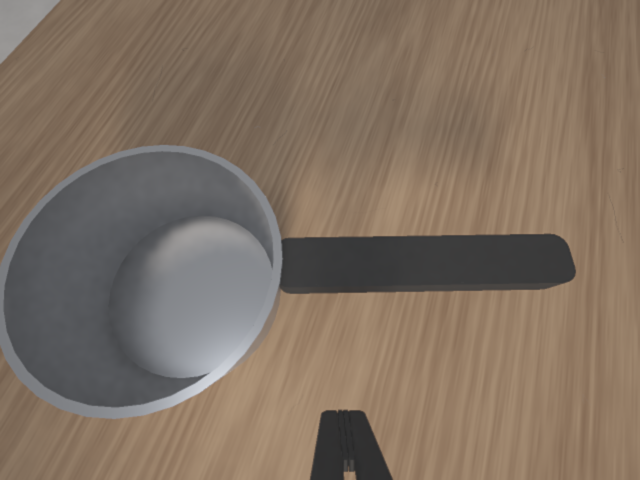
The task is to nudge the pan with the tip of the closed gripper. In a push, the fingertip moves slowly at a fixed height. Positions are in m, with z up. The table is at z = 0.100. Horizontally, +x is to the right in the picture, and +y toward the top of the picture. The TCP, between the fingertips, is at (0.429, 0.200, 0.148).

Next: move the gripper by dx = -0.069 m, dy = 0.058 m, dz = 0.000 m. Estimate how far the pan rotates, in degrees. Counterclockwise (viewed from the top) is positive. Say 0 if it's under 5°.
0

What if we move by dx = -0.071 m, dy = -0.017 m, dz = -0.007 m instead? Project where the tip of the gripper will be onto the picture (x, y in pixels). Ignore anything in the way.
(156, 462)

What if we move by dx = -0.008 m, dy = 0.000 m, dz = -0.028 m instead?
(320, 405)
